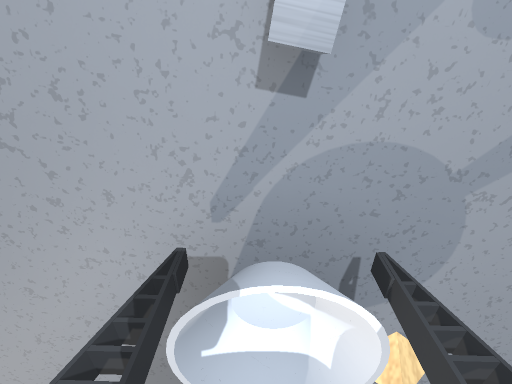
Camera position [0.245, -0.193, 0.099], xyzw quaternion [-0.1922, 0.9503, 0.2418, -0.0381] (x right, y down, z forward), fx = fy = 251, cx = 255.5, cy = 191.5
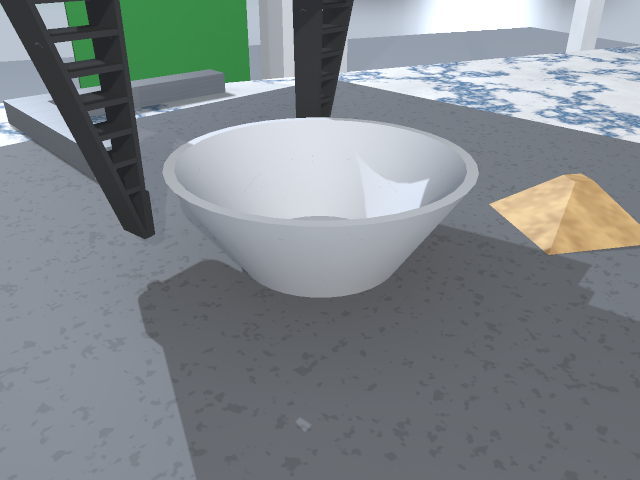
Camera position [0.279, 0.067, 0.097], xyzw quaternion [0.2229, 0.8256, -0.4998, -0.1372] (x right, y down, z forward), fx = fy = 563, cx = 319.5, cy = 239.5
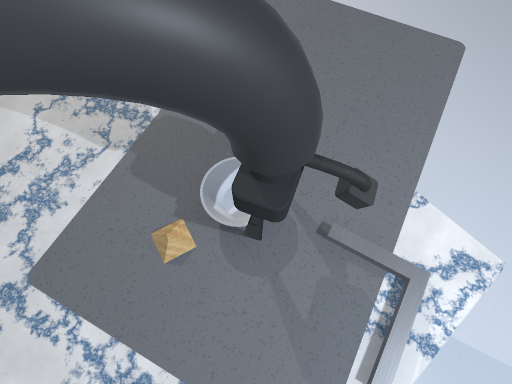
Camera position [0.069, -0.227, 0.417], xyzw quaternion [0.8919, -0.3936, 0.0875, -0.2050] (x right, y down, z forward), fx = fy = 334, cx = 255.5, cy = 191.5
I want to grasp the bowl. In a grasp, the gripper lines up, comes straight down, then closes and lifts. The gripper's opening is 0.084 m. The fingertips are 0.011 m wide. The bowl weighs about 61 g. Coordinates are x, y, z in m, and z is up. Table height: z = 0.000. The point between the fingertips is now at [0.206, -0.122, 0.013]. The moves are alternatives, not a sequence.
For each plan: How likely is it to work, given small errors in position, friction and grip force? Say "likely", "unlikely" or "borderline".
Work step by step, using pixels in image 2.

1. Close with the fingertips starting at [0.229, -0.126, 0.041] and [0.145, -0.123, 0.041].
Open fingertips: [163, 125] and [368, 99]
Their height above the table: 0.041 m
Way in: clear.
Between the pads: nothing. They close 0.006 m short of it.
Answer: unlikely

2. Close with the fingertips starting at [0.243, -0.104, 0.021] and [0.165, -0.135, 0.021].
Open fingertips: [147, 209] and [310, 145]
Their height above the table: 0.021 m
Way in: clear.
The fingers overlap it by 0.014 m from their tips.
They meet a corner or a slope.
That's too steep for friction to hold.
Answer: unlikely
